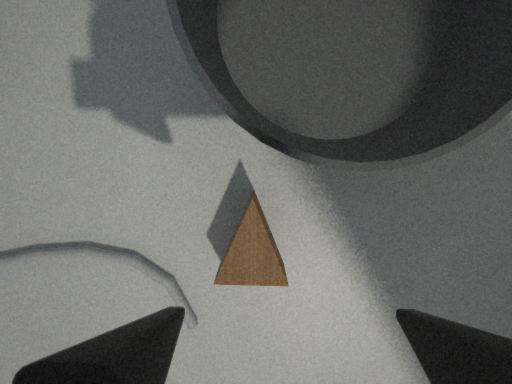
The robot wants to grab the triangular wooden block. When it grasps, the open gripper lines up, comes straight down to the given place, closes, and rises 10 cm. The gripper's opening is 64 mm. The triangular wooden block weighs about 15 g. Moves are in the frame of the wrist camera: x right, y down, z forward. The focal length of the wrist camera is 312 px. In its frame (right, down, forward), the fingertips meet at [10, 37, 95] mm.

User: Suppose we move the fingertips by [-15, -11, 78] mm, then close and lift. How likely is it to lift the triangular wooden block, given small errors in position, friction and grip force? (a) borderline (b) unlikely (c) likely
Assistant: c
